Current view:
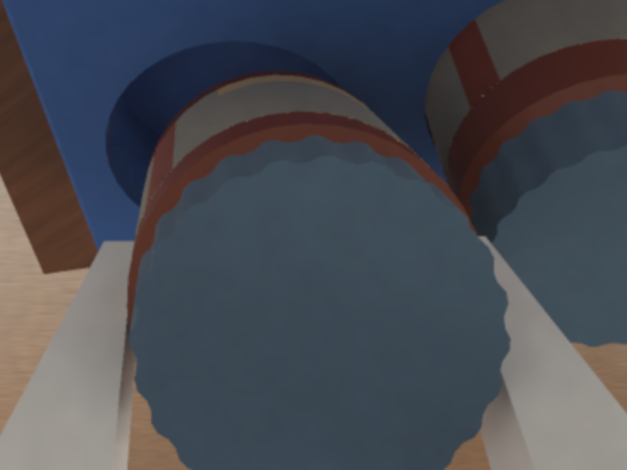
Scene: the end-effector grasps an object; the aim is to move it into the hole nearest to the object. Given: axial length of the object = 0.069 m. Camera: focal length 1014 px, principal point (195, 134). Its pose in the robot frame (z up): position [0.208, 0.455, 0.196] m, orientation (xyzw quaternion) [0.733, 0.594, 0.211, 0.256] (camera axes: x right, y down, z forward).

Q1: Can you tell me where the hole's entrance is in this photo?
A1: (231, 146)

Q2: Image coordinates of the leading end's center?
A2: (273, 196)

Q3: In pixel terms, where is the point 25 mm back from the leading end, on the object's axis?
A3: (285, 235)

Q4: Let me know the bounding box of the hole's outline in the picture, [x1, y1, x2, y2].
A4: [106, 41, 357, 236]

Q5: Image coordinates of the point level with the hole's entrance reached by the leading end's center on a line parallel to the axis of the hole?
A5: (269, 154)

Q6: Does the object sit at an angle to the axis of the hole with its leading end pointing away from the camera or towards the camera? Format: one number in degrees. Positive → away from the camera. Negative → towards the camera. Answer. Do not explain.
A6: 28

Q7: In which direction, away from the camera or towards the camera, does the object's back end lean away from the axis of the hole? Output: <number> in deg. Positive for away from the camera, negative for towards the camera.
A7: -28

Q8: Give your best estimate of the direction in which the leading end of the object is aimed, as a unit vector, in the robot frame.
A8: [0.46, -0.10, -0.88]

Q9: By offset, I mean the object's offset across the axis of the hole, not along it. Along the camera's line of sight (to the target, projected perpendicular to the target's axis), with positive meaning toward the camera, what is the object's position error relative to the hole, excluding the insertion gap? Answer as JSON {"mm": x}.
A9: {"mm": -3}

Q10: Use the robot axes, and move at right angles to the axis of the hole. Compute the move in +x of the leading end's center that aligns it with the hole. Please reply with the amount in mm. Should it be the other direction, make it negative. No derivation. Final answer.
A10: -3

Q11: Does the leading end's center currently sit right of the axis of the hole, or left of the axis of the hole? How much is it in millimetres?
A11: 7 mm right

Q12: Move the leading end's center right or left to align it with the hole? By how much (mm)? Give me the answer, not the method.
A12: 7 mm left

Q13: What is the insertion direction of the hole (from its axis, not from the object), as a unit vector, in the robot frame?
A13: [0.00, 0.00, -1.00]

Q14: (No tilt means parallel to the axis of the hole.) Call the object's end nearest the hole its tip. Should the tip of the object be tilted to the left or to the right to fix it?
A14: The tip should be tilted to the right.
